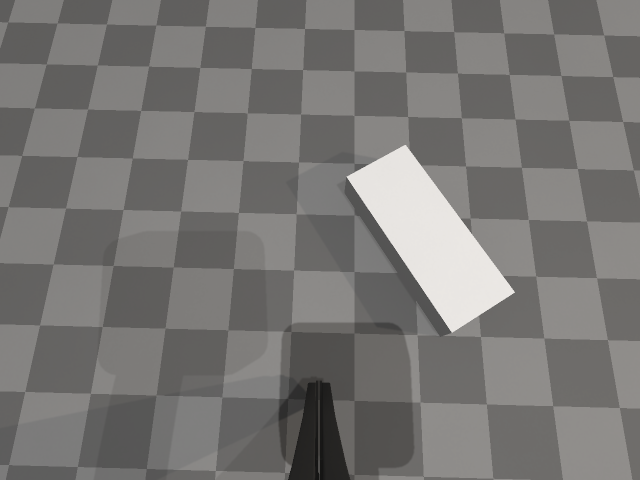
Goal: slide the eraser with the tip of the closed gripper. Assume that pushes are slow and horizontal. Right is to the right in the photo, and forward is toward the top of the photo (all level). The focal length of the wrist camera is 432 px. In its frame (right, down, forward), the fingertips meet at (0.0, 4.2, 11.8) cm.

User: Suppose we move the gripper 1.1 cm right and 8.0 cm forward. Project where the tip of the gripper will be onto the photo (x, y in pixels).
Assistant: (351, 135)

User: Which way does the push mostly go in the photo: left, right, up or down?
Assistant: up

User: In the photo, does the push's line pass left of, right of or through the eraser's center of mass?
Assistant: Left of it

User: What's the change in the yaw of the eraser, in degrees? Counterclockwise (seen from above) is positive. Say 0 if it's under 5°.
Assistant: -12

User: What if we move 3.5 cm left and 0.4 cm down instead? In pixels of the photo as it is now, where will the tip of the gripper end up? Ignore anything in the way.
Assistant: (195, 391)
